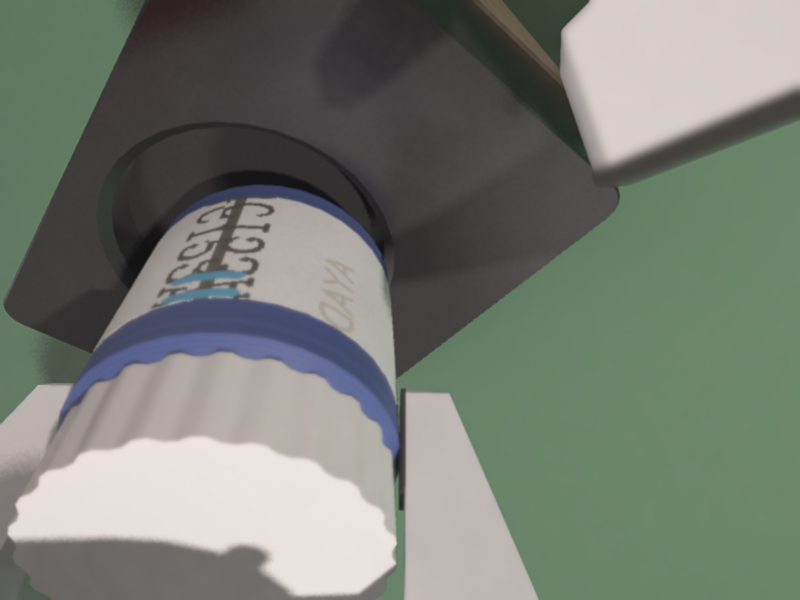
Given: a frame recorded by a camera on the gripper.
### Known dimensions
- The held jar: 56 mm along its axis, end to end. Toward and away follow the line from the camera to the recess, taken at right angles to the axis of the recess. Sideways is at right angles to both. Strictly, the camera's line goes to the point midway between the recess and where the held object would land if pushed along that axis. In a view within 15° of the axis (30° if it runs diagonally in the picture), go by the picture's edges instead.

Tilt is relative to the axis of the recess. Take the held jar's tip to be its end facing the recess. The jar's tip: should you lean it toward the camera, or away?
toward
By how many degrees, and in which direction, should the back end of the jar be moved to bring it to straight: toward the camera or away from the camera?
10°, away from the camera
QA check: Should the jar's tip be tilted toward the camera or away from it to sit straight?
The tip should be tilted 10° toward the camera.
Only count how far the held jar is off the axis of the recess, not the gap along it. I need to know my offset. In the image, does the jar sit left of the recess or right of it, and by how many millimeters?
Right of it, 6 mm
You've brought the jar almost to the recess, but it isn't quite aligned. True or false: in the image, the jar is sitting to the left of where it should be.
False
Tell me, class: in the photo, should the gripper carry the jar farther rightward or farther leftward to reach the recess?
It should carry it farther leftward.
